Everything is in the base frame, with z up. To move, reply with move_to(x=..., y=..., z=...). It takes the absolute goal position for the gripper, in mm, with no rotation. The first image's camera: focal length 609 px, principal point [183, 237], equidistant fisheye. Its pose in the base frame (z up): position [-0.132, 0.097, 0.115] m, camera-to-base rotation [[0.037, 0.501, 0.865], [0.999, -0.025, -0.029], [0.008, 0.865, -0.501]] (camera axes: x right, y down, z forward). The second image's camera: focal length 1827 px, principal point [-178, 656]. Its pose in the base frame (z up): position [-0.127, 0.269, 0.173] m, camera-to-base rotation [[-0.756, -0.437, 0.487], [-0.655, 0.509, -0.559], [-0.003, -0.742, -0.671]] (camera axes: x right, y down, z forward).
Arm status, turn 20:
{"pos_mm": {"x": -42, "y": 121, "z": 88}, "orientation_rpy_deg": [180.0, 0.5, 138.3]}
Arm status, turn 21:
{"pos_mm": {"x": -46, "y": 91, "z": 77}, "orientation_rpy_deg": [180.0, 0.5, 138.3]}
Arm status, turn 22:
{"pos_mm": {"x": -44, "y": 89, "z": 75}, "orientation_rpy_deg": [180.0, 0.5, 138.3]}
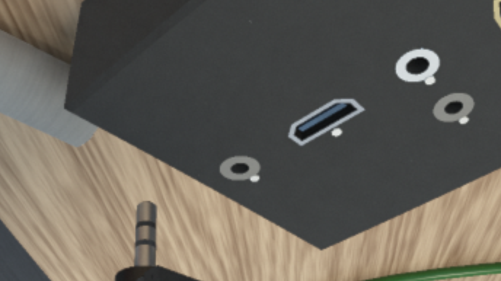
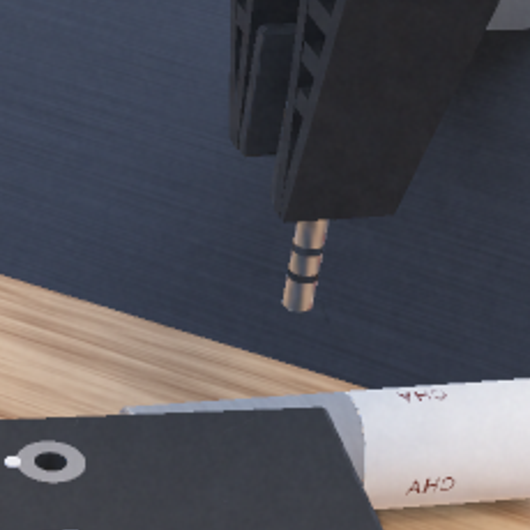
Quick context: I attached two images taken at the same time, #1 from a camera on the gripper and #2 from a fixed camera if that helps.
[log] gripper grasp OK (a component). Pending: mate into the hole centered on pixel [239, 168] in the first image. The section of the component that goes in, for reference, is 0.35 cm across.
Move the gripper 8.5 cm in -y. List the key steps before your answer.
Now at {"x": -44, "y": 89, "z": 75}
Move by {"x": 0, "y": -85, "z": 0}
x: -44 + 0 = -44
y: 89 - 85 = 4
z: 75 + 0 = 75
Answer: move_to(x=-44, y=4, z=75)
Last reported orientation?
[180.0, 0.5, 138.3]
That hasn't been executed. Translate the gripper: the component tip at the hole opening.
move_to(x=-23, y=107, z=52)
